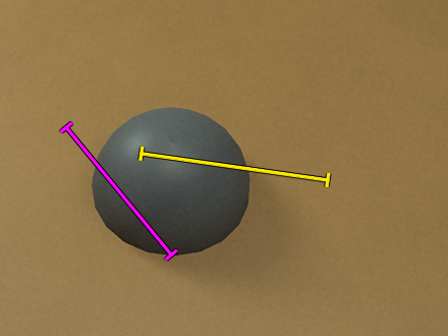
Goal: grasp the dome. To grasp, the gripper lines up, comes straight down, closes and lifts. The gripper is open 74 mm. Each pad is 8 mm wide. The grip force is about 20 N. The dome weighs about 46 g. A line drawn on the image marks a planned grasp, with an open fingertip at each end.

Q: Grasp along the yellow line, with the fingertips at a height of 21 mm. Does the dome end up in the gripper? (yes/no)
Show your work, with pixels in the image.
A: Open fingertips: (141, 153) and (327, 180)
Way in: a finger hits the dome at (141, 133).
Answer: no
